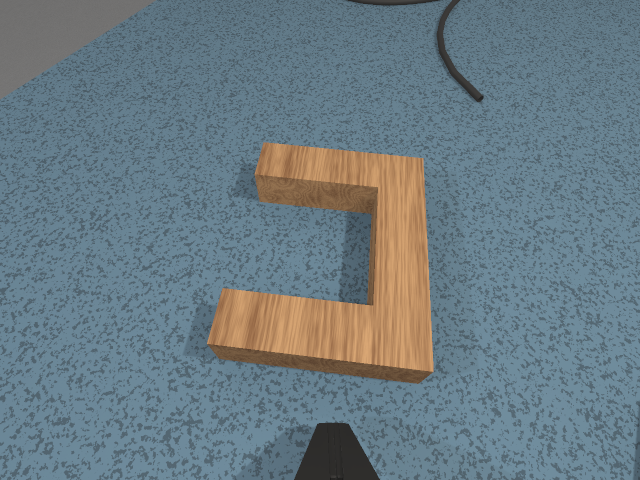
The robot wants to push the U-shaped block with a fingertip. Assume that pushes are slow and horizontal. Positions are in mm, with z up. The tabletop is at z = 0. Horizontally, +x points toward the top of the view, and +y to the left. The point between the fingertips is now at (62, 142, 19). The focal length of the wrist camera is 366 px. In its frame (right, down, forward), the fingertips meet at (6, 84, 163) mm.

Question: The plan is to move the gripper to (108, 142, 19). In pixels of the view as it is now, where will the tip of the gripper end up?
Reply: (330, 326)

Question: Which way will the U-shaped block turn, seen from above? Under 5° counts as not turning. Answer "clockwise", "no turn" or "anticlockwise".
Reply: no turn

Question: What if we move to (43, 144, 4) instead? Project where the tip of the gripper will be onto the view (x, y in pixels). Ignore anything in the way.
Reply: (326, 476)

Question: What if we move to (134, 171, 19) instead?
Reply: (277, 280)

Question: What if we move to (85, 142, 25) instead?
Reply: (332, 371)
